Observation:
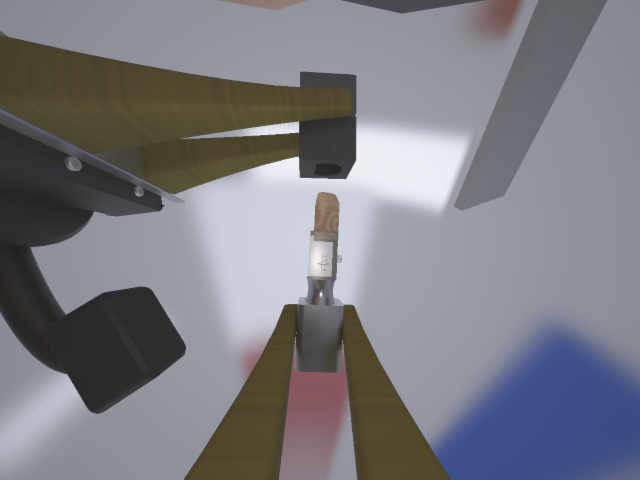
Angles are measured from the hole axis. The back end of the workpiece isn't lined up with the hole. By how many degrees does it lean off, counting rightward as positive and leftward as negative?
-2°

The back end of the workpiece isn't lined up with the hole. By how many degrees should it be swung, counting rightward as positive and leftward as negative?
+2°

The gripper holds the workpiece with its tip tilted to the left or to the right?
The tip is tilted to the right.

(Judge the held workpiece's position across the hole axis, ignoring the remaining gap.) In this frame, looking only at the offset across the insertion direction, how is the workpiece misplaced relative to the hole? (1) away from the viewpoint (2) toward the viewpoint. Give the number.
1
